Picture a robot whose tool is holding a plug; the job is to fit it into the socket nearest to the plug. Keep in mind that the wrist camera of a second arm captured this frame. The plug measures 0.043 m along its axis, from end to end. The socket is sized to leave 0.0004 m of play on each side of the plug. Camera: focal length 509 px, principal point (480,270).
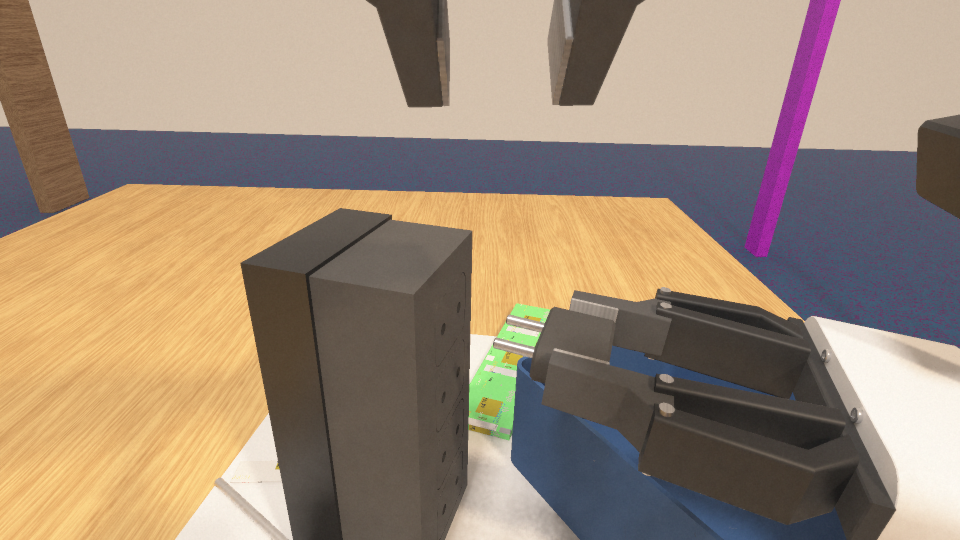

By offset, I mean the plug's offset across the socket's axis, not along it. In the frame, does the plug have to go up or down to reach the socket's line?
It has to go up in the frame.

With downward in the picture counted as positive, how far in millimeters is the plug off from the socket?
+1.4 mm

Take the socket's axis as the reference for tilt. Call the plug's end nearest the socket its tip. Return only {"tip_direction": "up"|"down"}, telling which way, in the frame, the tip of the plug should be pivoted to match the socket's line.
{"tip_direction": "down"}

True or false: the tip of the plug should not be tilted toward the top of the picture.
True

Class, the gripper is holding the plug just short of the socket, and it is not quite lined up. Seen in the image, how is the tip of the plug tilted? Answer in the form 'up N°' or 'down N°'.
up 4°
